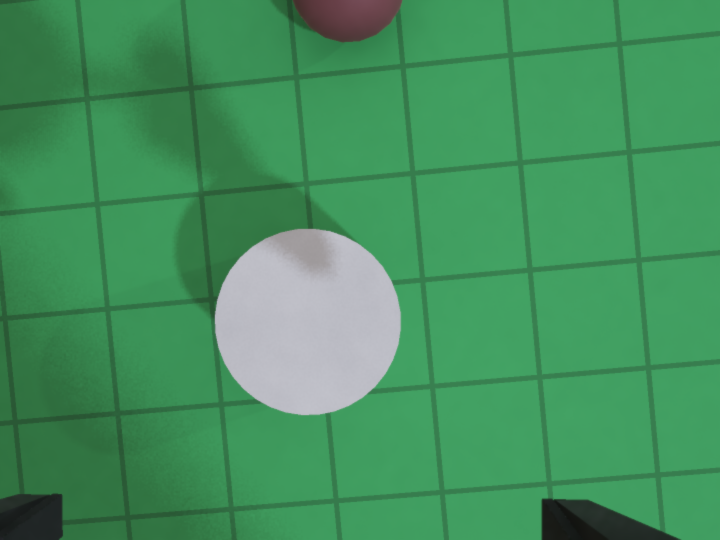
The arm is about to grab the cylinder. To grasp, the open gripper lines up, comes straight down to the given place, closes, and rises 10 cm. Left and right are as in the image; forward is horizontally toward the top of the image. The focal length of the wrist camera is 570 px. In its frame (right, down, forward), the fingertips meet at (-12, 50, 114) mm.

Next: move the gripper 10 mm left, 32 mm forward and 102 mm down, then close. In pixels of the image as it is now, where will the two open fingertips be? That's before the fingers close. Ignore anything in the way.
(184, 314) and (436, 314)

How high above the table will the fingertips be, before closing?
30 mm

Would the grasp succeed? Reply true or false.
true
